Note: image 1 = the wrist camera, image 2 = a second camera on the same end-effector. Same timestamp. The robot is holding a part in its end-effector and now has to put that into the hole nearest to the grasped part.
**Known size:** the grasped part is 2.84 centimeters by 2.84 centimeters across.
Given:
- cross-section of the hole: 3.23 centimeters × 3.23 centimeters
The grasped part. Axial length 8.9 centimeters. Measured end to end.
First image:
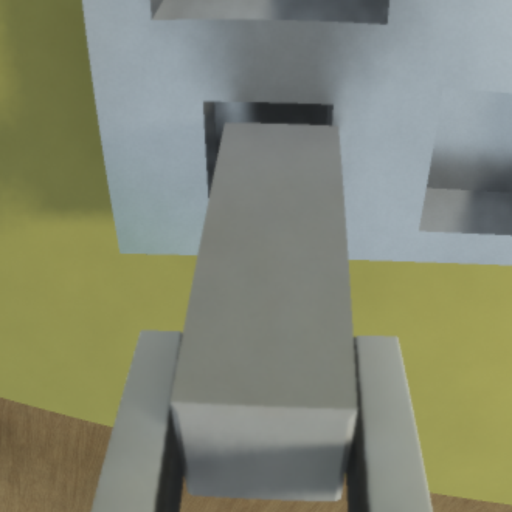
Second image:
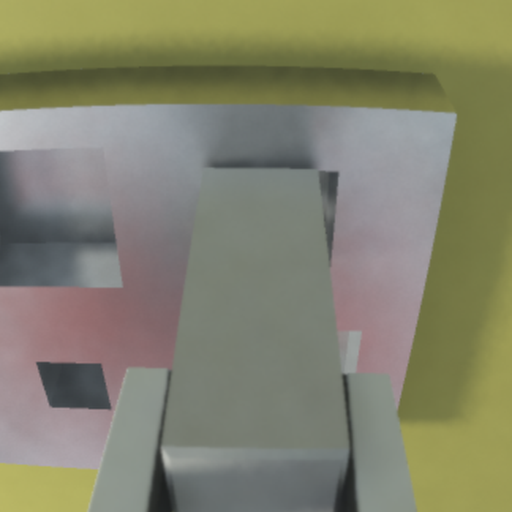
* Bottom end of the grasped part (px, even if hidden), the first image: [280, 168]
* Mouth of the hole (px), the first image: [267, 157]
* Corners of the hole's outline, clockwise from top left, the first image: [202, 101], [333, 104], [326, 209], [208, 206]
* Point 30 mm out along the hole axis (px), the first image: [262, 227]
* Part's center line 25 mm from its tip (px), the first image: [277, 226]
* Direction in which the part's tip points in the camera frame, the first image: [0.03, -0.68, 0.73]
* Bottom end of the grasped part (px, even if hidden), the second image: [260, 213]
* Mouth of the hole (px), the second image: [273, 223]
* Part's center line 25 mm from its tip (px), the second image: [259, 271]
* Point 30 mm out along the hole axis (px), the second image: [272, 295]
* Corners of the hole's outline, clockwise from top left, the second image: [210, 168], [339, 171], [330, 272], [214, 270]
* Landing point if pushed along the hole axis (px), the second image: [260, 213]
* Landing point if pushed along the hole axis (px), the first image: [280, 168]

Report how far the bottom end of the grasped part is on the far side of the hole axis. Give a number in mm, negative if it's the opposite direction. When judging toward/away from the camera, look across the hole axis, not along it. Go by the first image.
3.0

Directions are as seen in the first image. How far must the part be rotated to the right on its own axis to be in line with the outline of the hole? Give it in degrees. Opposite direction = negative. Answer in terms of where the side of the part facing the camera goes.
0

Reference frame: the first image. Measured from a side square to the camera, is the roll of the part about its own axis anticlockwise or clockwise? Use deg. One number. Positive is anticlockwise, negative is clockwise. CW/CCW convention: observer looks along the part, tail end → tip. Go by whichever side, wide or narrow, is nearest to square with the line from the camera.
2
